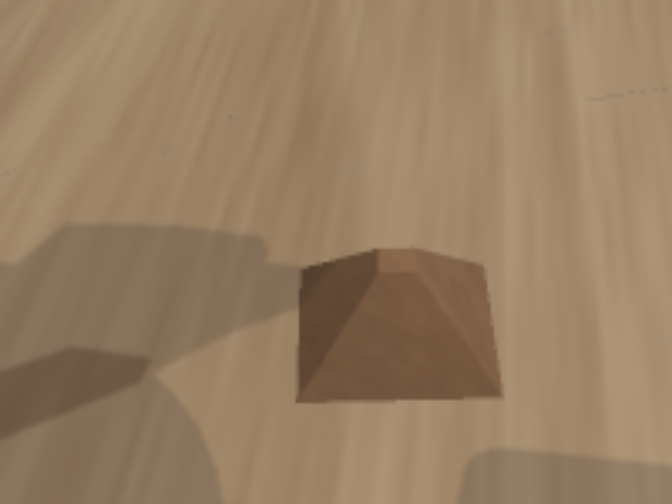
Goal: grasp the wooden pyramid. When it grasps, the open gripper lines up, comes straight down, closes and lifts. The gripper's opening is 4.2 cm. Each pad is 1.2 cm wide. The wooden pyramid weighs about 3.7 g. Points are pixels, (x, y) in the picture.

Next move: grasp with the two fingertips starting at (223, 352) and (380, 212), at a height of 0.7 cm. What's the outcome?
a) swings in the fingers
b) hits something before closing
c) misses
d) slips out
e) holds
d
